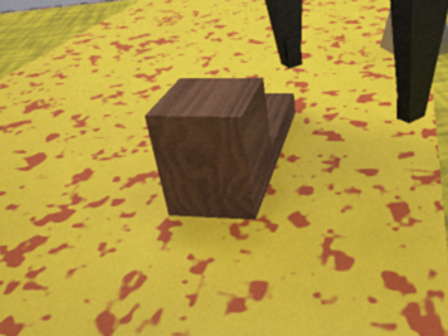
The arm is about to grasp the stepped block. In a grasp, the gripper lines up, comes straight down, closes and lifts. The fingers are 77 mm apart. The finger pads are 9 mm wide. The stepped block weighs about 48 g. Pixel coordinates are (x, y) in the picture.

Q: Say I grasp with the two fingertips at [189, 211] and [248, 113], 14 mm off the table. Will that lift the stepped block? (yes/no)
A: yes
